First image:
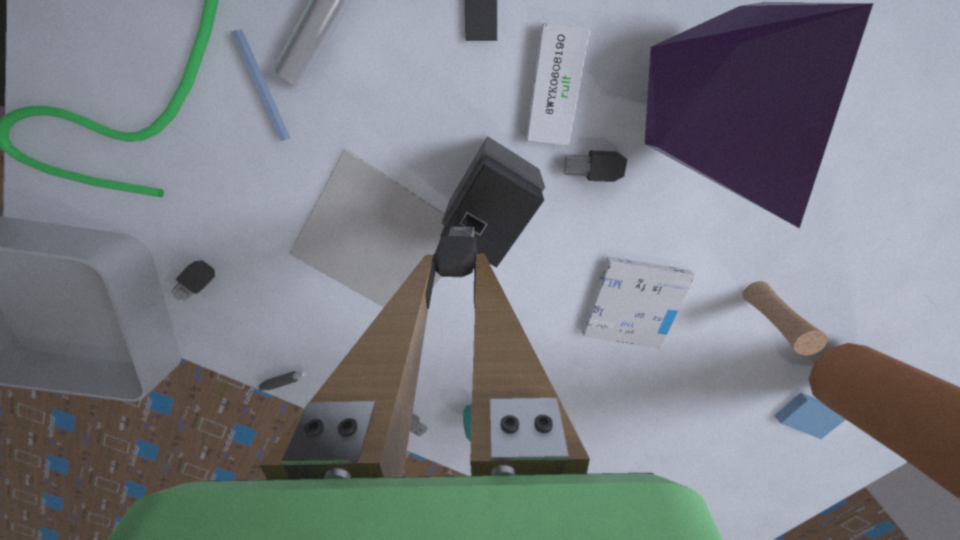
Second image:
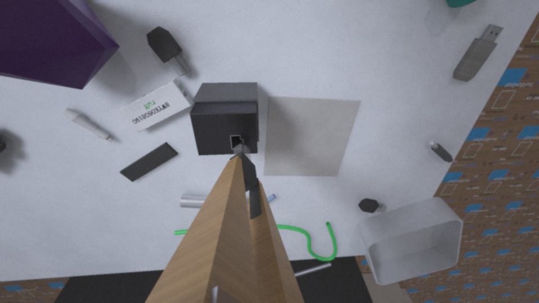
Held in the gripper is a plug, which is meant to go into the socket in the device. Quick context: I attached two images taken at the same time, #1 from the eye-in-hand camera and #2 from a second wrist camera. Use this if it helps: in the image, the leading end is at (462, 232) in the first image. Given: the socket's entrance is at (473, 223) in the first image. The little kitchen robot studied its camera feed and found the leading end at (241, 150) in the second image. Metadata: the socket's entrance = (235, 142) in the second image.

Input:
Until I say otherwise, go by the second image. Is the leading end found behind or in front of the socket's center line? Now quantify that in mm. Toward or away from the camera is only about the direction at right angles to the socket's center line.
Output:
2.6 mm behind
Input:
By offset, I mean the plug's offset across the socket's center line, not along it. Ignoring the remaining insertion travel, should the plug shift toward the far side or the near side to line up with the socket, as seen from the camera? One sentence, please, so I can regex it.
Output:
It should shift toward the near side.
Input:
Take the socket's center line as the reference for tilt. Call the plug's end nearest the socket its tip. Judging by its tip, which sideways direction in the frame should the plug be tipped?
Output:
Right
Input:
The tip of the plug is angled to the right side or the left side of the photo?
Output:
It is angled to the left side.
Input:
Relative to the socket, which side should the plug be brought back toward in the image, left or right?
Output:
Left
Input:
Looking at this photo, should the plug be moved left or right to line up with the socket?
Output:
It should be moved left.
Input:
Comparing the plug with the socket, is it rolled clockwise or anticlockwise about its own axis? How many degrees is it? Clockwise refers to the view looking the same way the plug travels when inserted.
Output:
32° anticlockwise
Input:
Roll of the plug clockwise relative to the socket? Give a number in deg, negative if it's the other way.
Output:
-32
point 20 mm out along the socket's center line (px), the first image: (470, 239)
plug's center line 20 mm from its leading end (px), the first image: (457, 250)
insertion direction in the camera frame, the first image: [0.03, -0.47, 0.88]
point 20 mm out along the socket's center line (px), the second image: (234, 157)
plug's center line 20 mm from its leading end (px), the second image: (243, 167)
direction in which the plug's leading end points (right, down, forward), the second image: [-0.15, -0.57, 0.81]
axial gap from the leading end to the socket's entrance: 6.6 mm
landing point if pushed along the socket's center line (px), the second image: (242, 145)
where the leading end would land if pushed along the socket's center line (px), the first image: (464, 227)
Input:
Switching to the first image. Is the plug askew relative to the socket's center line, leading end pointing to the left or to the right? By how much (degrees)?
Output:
2° right
